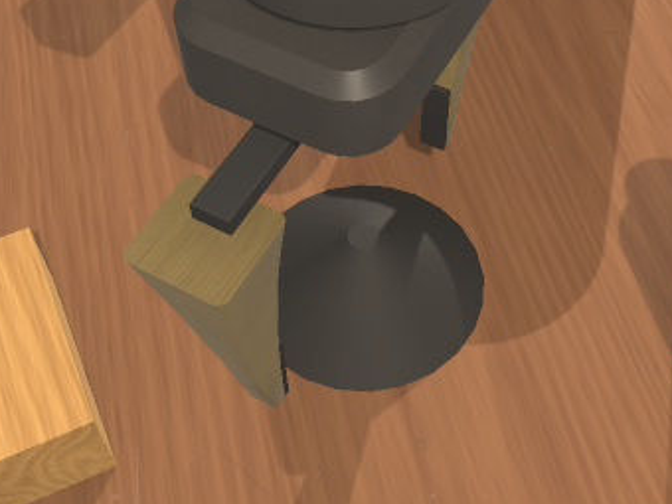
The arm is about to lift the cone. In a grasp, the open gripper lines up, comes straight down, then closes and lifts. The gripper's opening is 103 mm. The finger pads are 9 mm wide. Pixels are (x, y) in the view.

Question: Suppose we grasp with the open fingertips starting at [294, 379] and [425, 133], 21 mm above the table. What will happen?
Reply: It slips out of the fingers as they lift.
